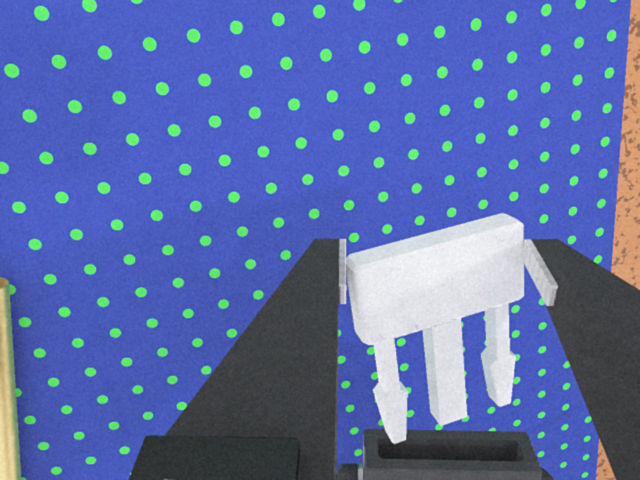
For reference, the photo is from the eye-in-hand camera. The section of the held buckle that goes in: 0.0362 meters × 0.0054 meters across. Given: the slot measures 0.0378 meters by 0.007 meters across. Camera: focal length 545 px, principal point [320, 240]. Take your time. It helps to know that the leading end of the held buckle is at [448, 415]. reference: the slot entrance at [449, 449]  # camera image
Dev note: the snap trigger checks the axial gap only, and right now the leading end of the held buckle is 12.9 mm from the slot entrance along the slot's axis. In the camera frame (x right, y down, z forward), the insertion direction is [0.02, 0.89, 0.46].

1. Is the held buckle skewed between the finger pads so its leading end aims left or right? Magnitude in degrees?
8° right
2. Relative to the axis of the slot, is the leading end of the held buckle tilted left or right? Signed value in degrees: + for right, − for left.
9
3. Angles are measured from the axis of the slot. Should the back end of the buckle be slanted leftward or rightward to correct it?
It should be slanted rightward.
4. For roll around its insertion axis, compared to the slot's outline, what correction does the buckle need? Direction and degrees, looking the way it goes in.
Clockwise 19°
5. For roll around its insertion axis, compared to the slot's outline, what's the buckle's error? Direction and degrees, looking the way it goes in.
Counterclockwise 19°
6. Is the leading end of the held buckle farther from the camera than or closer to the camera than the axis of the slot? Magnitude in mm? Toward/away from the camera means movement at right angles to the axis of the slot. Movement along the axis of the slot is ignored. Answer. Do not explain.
1.4 mm closer
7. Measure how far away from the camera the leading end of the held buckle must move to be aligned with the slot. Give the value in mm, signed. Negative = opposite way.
1.4
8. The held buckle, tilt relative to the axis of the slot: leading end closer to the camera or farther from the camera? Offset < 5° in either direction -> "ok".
ok
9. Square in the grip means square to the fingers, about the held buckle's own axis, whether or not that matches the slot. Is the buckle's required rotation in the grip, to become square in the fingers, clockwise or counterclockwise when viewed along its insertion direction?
Clockwise
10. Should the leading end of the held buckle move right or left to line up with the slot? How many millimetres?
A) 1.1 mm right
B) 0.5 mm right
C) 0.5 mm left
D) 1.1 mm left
A
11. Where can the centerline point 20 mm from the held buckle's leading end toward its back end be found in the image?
[443, 350]
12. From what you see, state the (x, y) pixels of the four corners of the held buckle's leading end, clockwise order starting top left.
[384, 429], [499, 389], [511, 402], [393, 444]
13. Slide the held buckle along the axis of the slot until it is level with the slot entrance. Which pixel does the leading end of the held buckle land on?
[444, 452]
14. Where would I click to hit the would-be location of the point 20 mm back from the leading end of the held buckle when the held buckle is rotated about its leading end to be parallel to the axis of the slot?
[456, 352]
